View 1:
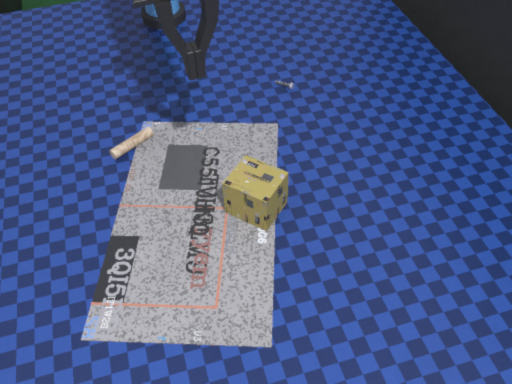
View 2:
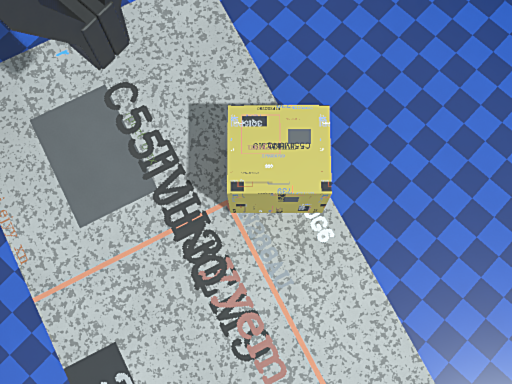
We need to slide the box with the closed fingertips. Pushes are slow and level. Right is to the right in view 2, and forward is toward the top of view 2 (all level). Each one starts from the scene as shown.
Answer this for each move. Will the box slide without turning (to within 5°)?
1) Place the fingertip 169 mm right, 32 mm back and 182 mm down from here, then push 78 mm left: No
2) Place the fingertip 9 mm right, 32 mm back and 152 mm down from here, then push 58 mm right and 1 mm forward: No
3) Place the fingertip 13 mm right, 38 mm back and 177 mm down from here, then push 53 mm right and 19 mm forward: Yes
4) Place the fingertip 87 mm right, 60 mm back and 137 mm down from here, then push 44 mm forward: Yes
